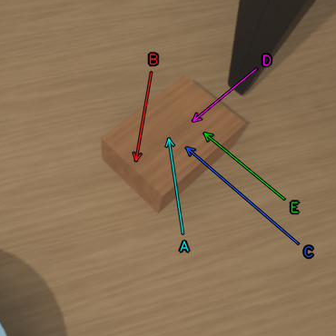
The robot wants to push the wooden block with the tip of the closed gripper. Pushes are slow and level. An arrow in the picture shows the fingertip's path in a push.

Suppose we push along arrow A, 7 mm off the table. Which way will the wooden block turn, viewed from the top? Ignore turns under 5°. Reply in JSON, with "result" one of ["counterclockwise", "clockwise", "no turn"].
{"result": "clockwise"}
